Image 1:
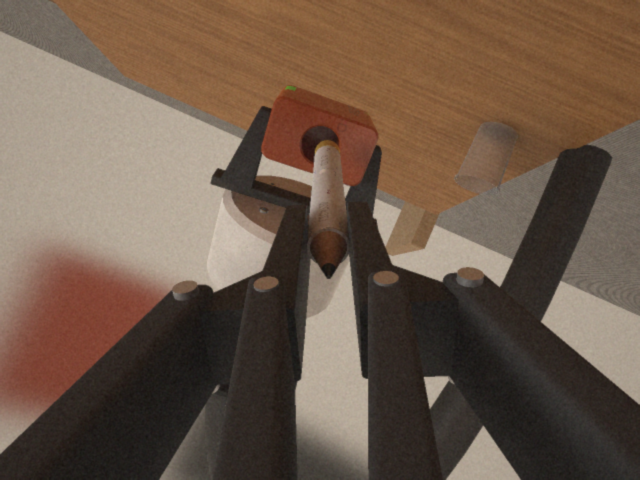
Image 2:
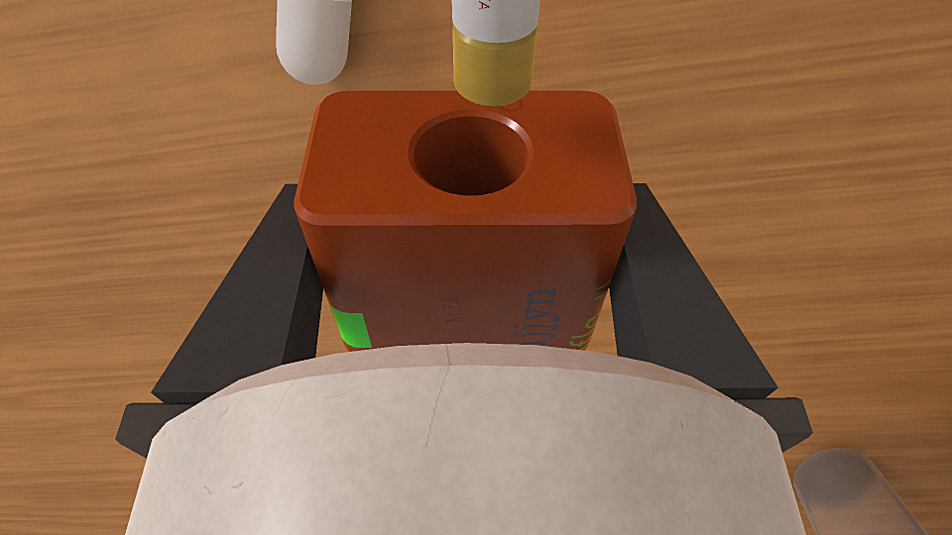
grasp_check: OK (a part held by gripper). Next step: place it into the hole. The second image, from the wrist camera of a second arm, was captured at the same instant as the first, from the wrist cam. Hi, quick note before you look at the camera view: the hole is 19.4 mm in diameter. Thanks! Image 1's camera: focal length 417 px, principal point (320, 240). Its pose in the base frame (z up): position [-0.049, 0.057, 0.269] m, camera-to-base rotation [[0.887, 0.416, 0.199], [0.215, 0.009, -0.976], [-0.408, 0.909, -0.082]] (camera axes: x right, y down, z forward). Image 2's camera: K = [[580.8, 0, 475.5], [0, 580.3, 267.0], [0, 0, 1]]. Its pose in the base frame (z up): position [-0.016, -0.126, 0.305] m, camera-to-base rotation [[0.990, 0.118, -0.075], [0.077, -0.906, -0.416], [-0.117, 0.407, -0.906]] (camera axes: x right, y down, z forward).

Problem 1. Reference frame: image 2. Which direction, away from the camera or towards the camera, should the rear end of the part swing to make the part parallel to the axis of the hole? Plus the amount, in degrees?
0°

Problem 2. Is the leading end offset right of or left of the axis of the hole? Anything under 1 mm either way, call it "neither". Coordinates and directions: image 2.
Right

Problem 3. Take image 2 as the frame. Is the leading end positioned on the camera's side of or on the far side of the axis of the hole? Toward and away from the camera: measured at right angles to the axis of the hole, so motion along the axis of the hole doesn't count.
Far side

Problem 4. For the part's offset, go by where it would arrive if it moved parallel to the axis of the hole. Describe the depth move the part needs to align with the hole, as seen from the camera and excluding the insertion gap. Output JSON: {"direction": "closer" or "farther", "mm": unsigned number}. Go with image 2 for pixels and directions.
{"direction": "closer", "mm": 1}

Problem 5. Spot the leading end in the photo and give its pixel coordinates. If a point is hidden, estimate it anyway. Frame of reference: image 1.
(327, 151)

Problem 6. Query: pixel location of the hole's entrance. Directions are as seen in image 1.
(320, 145)

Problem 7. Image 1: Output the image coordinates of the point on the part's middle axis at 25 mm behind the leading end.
(327, 167)

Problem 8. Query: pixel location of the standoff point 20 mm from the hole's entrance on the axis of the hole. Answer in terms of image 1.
(319, 156)

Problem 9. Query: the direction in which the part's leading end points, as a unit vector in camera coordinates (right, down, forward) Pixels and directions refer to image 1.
[0.01, -0.46, 0.89]

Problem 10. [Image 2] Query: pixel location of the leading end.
(492, 86)

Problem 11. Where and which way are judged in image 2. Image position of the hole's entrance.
(470, 149)

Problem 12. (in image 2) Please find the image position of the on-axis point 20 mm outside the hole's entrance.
(471, 42)

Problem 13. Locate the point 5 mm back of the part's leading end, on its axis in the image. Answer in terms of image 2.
(493, 57)

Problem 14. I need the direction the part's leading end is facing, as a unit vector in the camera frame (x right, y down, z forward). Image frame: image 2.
[-0.01, 0.59, 0.81]

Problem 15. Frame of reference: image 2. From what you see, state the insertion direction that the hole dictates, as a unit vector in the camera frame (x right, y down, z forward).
[-0.01, 0.59, 0.81]

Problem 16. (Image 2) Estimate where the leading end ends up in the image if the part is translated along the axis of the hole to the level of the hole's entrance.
(490, 145)

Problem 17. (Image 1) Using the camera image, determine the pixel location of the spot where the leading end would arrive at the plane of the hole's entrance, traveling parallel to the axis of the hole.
(327, 145)
